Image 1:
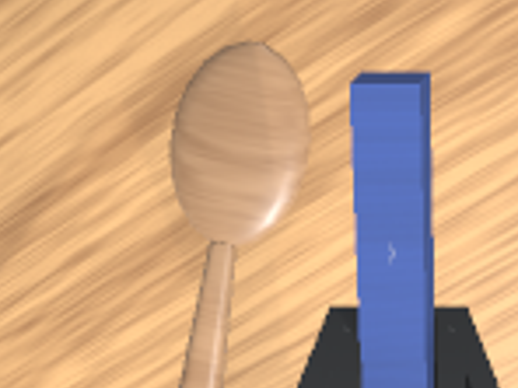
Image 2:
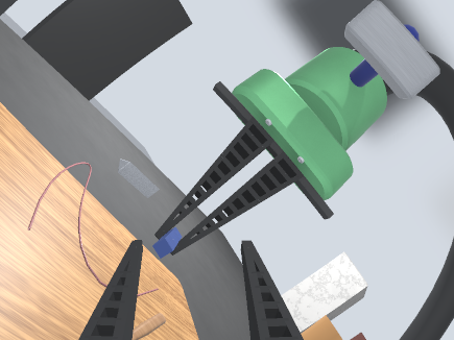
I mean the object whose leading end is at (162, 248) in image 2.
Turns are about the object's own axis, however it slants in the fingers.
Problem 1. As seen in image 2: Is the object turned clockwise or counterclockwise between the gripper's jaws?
Clockwise
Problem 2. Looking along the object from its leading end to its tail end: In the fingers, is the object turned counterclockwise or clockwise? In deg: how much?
Clockwise, 9 deg
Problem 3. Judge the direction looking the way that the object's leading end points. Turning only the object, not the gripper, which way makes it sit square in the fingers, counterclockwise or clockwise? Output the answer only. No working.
Clockwise
